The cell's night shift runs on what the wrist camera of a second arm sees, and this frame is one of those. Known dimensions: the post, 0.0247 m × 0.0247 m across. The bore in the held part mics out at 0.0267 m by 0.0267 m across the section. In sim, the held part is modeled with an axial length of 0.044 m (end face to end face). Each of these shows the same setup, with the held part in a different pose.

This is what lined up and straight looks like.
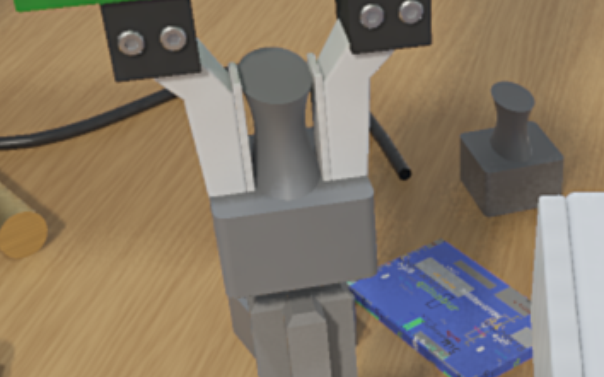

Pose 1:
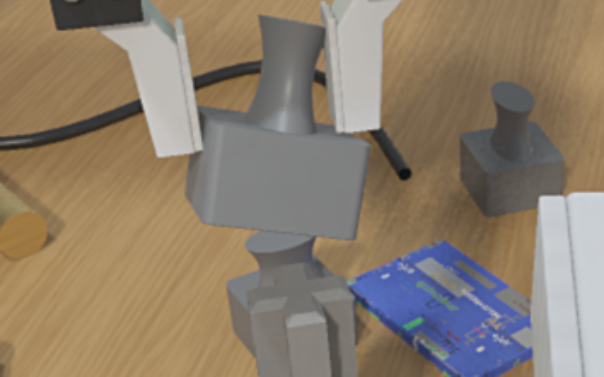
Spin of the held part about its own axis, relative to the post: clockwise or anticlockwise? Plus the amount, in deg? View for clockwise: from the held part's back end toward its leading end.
2° anticlockwise
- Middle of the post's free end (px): (297, 288)
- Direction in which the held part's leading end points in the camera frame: [-0.17, 0.95, 0.26]

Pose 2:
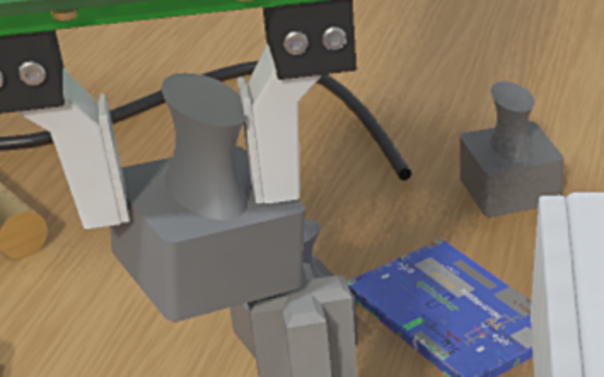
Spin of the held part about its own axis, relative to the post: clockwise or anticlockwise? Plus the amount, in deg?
21° anticlockwise
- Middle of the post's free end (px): (297, 288)
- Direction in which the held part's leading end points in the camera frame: [-0.12, 0.80, 0.59]

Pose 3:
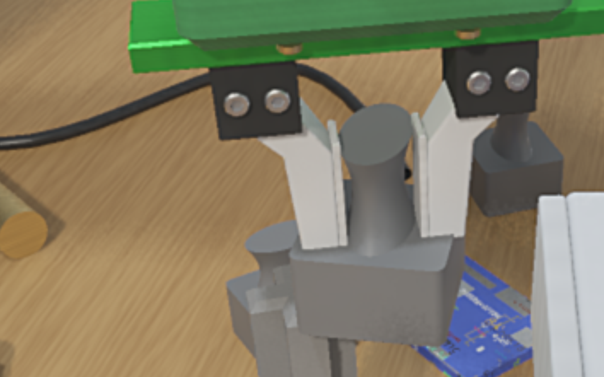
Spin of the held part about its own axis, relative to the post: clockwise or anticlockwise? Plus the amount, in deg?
23° clockwise
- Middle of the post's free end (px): (297, 288)
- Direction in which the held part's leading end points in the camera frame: [0.01, 0.78, 0.63]

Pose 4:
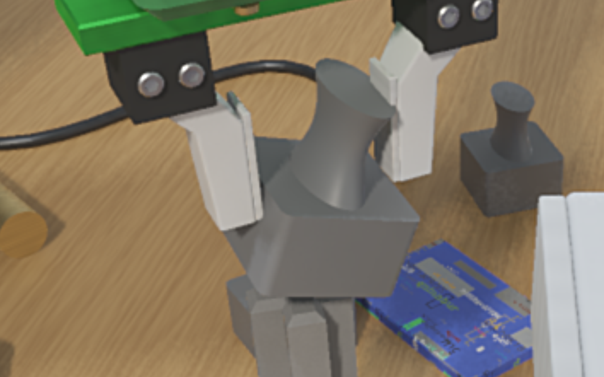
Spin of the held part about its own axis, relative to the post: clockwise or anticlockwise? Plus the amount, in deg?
13° anticlockwise
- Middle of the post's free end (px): (297, 288)
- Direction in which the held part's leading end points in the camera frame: [-0.33, 0.79, 0.52]

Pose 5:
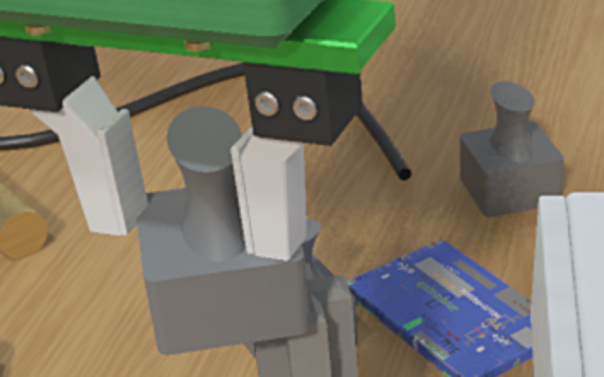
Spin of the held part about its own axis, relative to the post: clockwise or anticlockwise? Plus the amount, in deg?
1° anticlockwise
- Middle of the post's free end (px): (297, 288)
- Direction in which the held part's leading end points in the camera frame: [-0.02, 0.76, 0.65]

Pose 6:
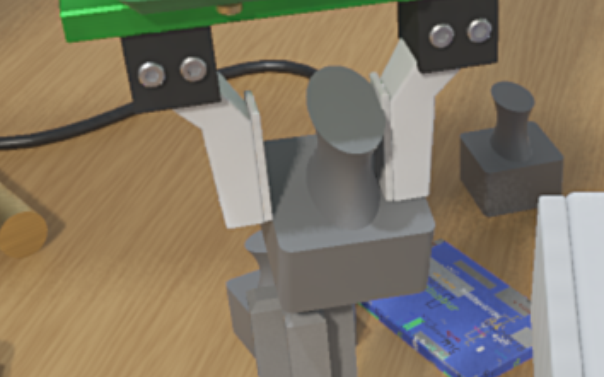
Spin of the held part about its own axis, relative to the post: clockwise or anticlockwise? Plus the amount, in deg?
2° anticlockwise
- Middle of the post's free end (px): (297, 288)
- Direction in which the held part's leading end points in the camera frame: [-0.10, 0.60, 0.79]

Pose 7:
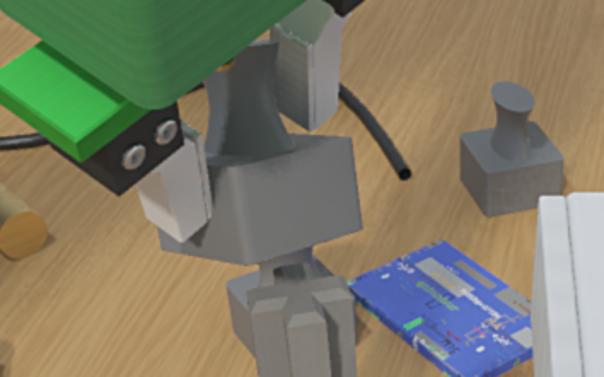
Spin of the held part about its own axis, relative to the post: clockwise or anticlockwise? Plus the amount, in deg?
34° anticlockwise
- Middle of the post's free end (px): (297, 288)
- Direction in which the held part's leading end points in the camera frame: [0.10, 0.94, 0.32]
